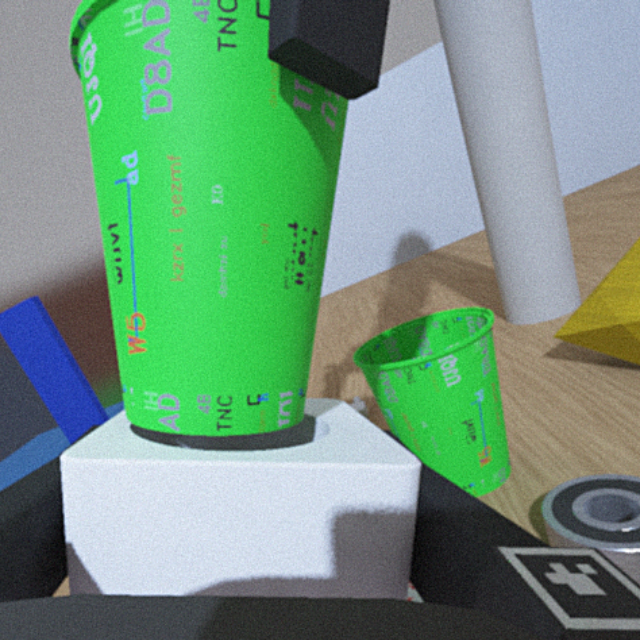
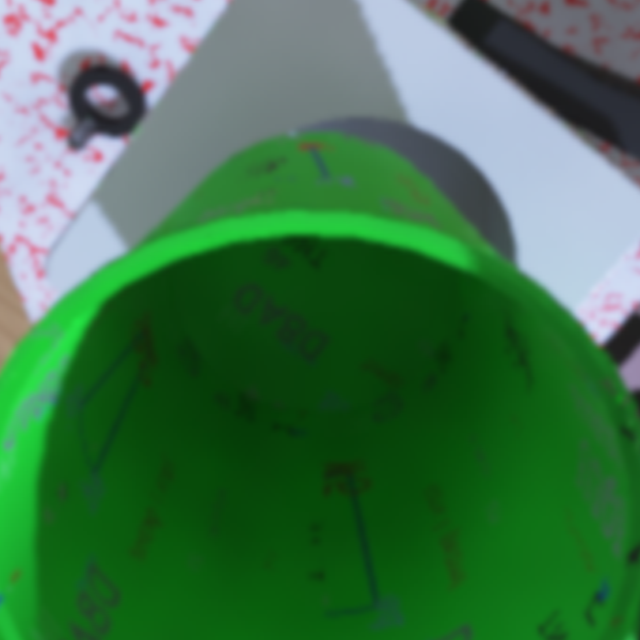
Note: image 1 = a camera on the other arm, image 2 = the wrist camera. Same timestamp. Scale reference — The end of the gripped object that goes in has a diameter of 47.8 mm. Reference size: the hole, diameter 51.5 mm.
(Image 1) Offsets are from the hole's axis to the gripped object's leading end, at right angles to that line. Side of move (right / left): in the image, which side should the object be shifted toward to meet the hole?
Right
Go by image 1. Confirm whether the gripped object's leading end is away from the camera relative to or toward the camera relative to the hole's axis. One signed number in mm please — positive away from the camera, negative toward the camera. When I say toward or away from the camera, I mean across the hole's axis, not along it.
5.7
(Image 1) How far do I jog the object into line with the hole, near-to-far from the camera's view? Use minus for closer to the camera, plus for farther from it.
-5.7 mm
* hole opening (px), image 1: (230, 422)
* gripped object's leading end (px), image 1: (216, 412)
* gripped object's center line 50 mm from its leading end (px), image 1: (217, 220)
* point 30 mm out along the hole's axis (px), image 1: (232, 306)
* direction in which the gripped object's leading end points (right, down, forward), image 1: [-0.02, 0.98, 0.18]
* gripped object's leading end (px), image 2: (316, 278)
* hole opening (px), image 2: (359, 275)
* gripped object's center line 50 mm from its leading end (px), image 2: (313, 408)
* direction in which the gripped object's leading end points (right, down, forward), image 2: [-0.01, -0.33, 0.94]
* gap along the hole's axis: 1.5 mm
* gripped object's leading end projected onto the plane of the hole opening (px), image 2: (316, 275)
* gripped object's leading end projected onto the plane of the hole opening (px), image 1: (215, 418)
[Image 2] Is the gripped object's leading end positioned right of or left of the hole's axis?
left
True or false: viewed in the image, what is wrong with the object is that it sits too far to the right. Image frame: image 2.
False
